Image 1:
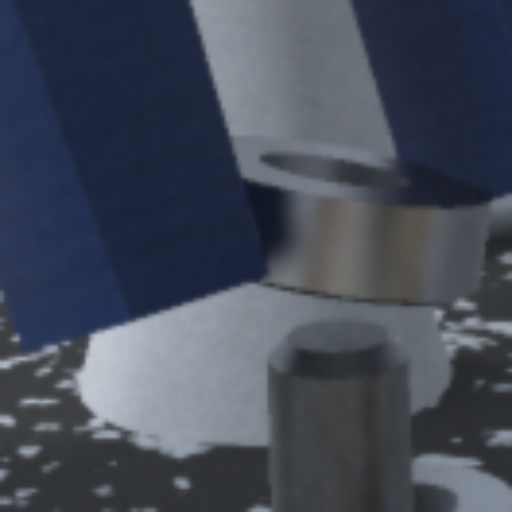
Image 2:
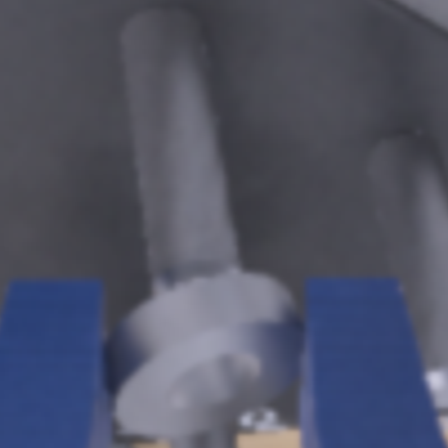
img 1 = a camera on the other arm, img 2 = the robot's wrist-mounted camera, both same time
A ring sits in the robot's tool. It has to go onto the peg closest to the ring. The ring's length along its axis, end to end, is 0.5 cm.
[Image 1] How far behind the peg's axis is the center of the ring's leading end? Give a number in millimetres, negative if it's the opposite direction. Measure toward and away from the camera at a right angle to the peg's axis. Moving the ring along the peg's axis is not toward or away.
-0.1
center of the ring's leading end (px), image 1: [318, 263]

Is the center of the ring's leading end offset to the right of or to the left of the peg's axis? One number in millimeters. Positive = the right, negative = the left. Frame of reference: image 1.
-1.0

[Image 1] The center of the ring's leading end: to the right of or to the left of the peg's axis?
left
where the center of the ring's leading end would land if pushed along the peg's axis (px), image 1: [320, 336]
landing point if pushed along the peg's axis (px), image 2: [189, 293]

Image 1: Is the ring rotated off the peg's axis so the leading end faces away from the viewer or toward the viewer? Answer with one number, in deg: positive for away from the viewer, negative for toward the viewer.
-5

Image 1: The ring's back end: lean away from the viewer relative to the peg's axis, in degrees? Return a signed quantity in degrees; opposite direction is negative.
5
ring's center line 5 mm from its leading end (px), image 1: [332, 177]

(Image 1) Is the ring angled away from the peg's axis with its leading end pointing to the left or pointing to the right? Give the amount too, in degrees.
11 degrees left

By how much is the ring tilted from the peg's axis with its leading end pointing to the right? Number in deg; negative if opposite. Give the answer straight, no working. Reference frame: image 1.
-11
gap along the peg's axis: 4.2 mm
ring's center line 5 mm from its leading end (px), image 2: [212, 377]
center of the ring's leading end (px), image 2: [194, 332]
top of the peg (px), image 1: [337, 335]
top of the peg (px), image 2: [198, 294]

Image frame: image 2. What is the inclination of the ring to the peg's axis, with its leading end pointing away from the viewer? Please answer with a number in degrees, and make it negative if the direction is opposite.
-1
